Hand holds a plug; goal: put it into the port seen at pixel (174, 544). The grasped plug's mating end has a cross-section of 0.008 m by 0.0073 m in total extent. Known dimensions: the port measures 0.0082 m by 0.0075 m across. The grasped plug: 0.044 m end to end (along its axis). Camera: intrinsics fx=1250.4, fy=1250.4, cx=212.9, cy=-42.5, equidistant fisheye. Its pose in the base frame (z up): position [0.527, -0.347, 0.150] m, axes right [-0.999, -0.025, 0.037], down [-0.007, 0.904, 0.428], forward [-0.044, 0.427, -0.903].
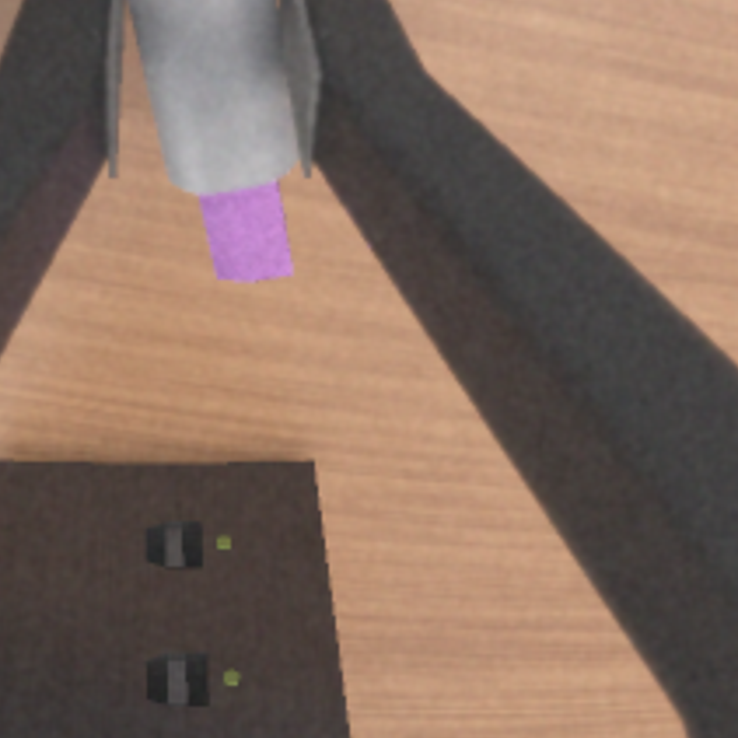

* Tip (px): [253, 257]
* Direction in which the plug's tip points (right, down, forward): [0.17, 0.90, 0.40]
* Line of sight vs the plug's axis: 52°
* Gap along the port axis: 0.0582 m
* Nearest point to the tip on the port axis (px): [177, 198]
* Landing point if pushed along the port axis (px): [232, 602]
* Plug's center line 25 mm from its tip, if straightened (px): [264, 33]
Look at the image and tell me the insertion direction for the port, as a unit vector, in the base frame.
[0.00, 1.00, 0.00]
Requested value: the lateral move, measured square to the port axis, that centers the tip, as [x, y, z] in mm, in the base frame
[7.2, 0.0, -9.8]
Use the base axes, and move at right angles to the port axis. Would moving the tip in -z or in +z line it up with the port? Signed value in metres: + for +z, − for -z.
-0.0098
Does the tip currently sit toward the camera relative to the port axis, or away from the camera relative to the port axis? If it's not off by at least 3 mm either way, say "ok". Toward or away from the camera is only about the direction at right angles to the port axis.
Toward
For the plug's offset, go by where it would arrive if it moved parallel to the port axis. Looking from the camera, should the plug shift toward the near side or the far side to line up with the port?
Far side
